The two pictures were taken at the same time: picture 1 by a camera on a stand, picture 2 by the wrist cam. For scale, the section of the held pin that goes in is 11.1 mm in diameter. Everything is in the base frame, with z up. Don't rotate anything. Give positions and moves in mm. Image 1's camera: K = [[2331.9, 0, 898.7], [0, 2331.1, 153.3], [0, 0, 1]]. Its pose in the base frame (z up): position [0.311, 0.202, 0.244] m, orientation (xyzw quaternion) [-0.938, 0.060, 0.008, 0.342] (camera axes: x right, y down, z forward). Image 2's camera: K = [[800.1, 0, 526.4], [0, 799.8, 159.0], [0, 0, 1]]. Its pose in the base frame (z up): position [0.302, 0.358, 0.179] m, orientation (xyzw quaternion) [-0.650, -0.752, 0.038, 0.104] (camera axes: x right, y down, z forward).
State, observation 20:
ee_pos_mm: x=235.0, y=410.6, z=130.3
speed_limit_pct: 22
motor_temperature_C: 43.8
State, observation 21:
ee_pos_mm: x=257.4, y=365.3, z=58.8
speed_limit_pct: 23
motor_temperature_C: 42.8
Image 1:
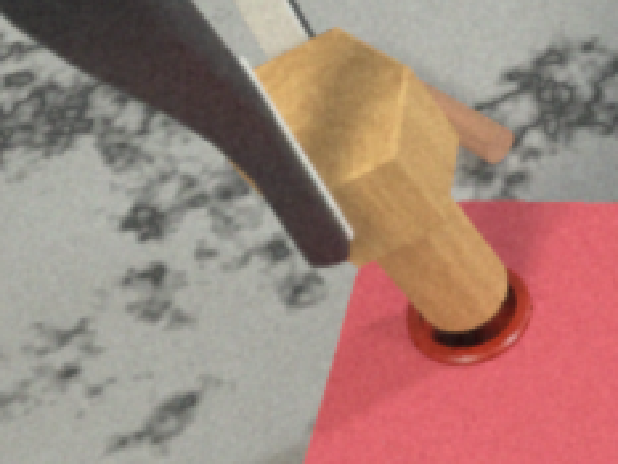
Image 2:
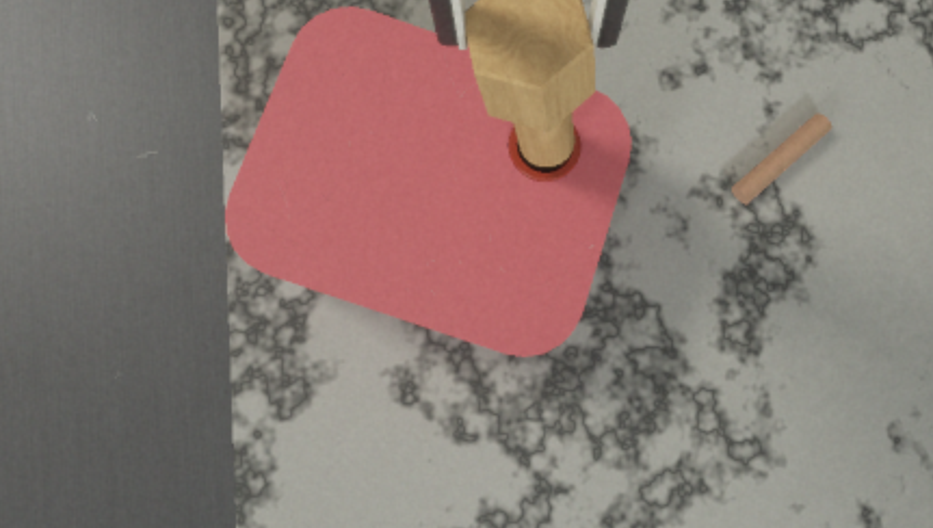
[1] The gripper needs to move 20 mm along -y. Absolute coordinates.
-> x=257.4, y=345.3, z=58.8
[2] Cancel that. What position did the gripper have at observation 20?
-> x=235.0, y=410.6, z=130.3
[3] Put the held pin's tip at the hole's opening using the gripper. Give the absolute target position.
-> x=257.1, y=365.3, z=55.7
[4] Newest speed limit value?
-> 23%
